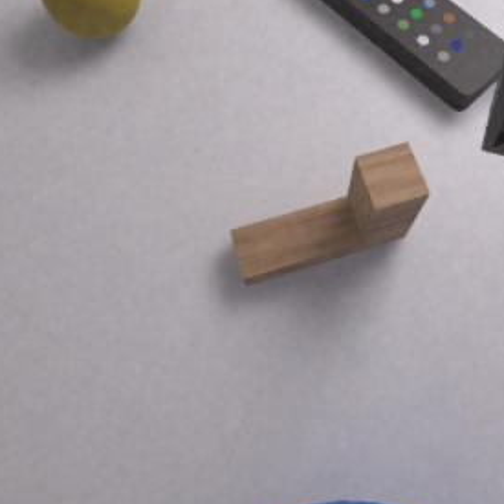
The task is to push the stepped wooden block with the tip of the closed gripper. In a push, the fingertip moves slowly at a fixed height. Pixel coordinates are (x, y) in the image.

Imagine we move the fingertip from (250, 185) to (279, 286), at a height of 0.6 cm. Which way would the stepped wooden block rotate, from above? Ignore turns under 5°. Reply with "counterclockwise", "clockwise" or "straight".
counterclockwise
